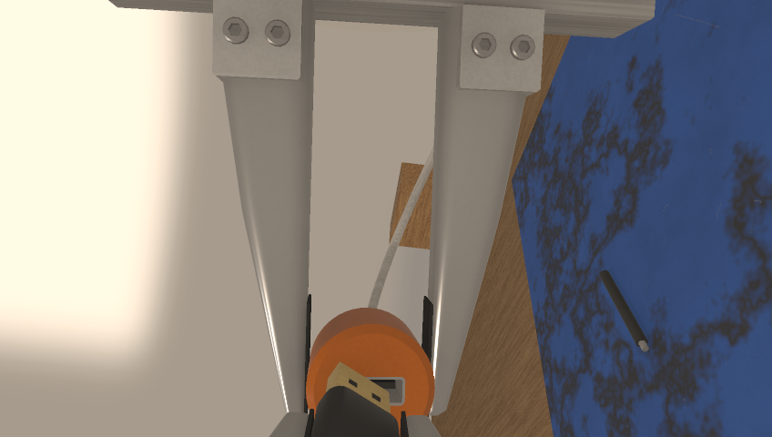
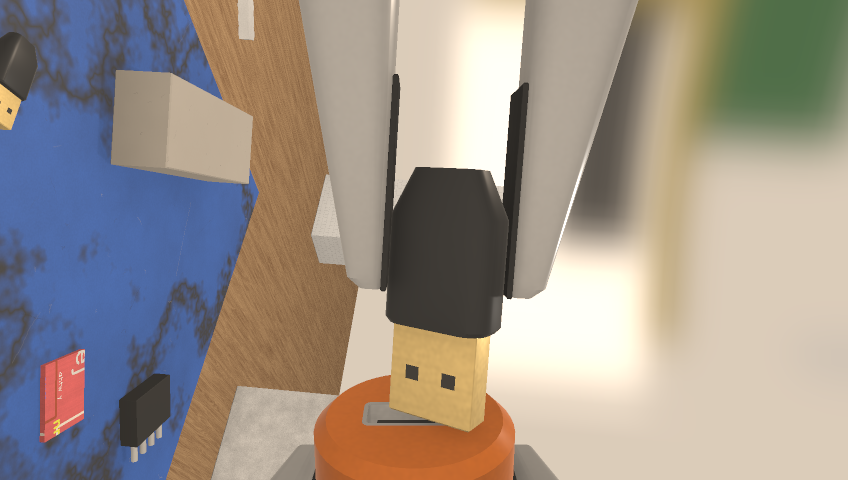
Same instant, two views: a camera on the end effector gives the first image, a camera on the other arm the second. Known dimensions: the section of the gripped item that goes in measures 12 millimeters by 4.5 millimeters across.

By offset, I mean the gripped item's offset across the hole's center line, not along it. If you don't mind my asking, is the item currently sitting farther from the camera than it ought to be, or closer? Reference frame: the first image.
closer
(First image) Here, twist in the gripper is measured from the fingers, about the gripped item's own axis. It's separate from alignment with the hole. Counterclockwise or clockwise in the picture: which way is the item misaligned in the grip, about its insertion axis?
clockwise
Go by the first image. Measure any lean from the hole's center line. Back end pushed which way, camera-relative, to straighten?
Toward the camera.
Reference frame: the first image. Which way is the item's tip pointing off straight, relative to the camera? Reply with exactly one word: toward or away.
toward
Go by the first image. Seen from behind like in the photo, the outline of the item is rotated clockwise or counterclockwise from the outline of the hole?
clockwise
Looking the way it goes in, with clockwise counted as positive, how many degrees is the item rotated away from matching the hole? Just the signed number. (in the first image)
+32
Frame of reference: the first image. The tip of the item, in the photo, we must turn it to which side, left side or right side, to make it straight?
left
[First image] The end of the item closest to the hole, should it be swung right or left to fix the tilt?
It should be swung left.
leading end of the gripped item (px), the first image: (358, 385)
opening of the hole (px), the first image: (372, 391)
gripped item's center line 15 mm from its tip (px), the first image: (357, 426)
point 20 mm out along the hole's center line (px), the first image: (382, 433)
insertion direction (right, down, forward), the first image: [-0.09, -0.01, 1.00]
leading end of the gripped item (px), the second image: (435, 415)
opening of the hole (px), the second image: (413, 413)
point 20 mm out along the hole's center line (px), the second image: (413, 269)
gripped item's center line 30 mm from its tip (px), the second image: (451, 185)
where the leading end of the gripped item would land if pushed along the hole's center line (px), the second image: (435, 419)
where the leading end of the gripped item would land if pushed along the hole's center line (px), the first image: (358, 384)
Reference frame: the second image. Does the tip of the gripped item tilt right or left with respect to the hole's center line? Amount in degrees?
left, 3°
